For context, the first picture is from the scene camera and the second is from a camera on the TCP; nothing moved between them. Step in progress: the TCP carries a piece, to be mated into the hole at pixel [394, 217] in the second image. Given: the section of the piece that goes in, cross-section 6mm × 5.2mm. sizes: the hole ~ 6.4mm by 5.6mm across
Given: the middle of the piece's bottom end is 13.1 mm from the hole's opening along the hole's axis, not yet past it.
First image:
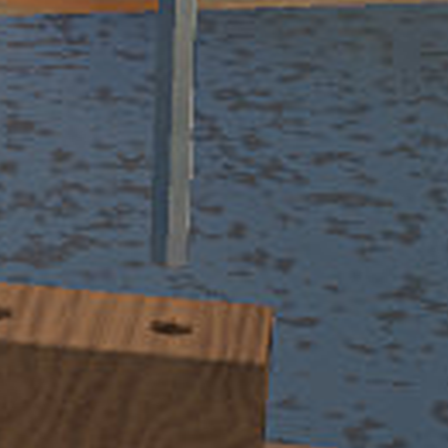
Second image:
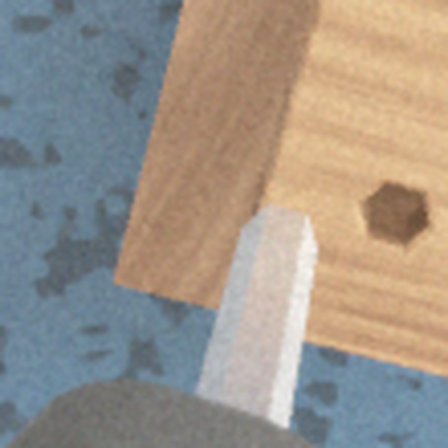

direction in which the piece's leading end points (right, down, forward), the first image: [-0.03, 0.97, 0.24]

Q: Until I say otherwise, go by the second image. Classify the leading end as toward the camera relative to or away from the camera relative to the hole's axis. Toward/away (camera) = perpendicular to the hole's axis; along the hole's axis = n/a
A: toward

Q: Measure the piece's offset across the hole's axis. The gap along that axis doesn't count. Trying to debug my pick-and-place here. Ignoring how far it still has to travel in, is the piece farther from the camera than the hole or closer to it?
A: Closer
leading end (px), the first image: (168, 262)
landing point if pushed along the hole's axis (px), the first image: (162, 349)

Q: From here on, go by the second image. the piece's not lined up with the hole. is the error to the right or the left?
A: to the left
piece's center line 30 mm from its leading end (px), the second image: (244, 397)
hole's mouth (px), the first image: (173, 327)
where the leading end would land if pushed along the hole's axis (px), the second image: (289, 179)

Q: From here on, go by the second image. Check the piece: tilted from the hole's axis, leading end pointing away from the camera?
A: yes

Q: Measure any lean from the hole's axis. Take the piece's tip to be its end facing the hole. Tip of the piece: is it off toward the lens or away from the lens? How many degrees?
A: Away from the lens, 2°
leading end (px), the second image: (280, 236)

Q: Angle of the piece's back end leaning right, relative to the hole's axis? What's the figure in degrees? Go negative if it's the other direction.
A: -1

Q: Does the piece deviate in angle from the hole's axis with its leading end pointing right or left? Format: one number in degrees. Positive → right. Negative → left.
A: 1
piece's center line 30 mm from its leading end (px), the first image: (175, 61)
